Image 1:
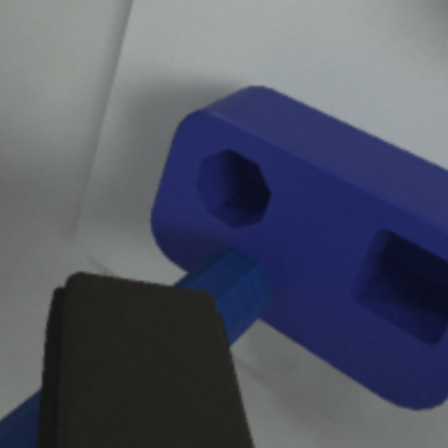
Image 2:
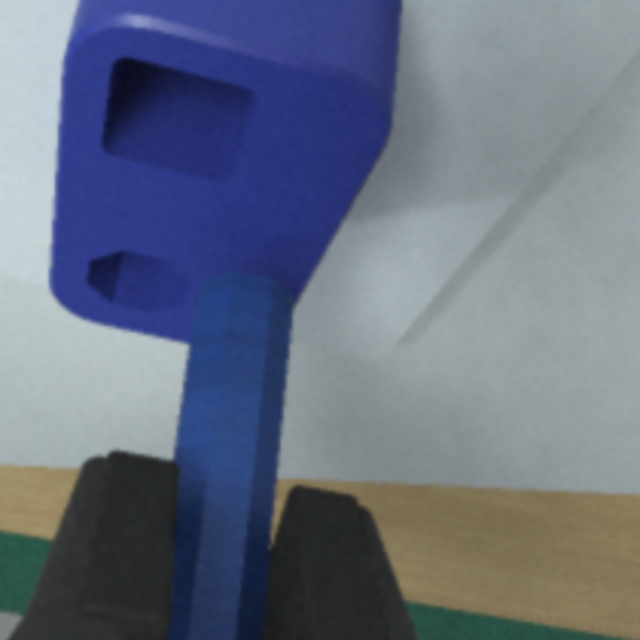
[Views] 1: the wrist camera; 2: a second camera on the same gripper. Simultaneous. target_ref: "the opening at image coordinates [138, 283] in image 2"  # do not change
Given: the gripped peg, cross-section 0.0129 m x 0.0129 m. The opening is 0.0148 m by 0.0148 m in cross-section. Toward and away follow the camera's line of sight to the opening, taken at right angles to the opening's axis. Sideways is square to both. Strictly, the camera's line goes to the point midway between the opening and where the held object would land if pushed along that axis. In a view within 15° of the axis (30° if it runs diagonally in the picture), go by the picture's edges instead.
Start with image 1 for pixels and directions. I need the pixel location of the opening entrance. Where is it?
(232, 189)
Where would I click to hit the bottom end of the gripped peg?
(239, 281)
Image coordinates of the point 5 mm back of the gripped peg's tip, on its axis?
(226, 293)
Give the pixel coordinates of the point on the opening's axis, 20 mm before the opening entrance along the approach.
(177, 226)
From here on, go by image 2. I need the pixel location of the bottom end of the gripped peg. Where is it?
(244, 300)
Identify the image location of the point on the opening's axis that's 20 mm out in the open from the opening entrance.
(114, 407)
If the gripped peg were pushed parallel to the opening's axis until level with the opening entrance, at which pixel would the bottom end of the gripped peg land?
(247, 274)
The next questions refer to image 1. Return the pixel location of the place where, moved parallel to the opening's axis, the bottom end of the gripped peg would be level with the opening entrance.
(249, 272)
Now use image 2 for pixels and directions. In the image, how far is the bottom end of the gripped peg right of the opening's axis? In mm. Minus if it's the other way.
15.0
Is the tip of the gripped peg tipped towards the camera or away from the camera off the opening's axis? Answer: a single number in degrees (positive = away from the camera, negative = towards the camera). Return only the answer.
-1
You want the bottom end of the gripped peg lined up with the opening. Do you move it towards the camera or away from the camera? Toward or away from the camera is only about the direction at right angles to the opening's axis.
Away
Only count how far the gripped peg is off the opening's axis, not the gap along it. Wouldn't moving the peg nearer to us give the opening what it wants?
No
